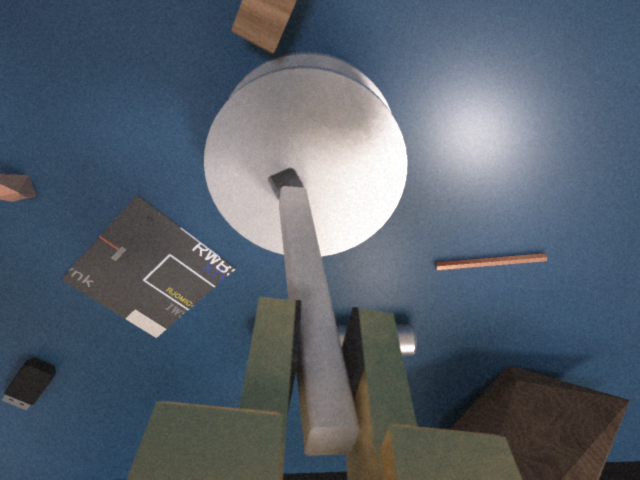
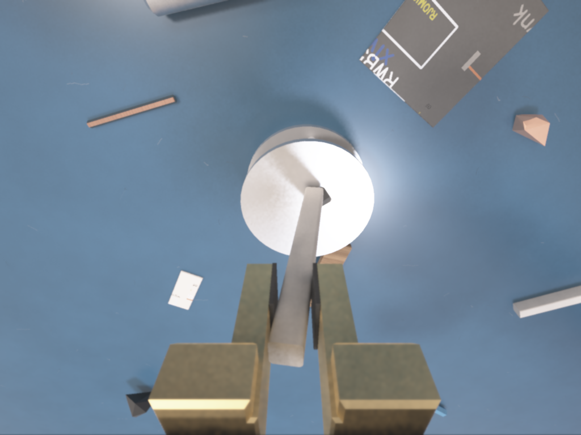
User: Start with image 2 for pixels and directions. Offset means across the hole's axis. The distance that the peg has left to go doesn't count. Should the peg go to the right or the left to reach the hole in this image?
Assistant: The right
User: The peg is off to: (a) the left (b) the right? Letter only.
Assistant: a
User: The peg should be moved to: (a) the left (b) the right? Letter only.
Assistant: b
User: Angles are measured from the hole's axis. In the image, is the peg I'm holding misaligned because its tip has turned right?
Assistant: Yes
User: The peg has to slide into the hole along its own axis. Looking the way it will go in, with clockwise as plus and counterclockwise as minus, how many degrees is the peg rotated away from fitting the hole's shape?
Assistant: +33.3°
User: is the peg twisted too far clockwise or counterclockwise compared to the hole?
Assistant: clockwise
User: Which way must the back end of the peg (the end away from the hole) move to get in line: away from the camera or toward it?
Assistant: Away from the camera
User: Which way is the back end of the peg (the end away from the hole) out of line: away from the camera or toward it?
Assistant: Toward it
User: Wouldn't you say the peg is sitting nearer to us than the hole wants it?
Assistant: Yes
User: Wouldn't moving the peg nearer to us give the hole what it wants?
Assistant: No
